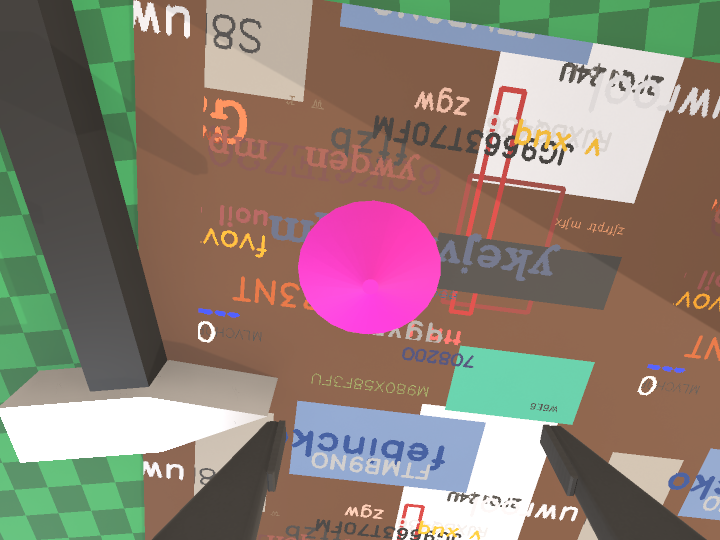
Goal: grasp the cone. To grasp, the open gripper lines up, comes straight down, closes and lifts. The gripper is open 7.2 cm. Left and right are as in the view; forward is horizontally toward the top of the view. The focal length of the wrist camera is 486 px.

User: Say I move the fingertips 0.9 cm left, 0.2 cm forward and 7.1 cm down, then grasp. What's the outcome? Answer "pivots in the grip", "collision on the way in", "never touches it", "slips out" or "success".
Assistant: slips out

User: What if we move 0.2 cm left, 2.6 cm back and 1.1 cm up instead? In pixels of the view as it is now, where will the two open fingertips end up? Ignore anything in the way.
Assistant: [280, 530] and [536, 534]

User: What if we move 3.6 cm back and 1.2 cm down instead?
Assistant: [297, 493] and [513, 496]
